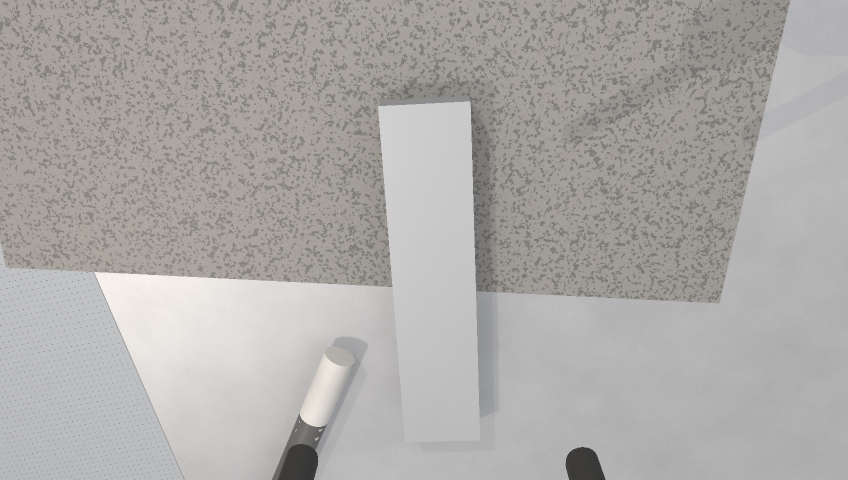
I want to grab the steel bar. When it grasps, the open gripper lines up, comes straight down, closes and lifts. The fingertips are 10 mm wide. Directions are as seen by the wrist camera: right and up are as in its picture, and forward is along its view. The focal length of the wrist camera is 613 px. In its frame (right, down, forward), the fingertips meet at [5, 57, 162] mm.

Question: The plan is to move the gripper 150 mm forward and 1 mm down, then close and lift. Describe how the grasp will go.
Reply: It swings in the fingers, since they grip too far from its center of mass.
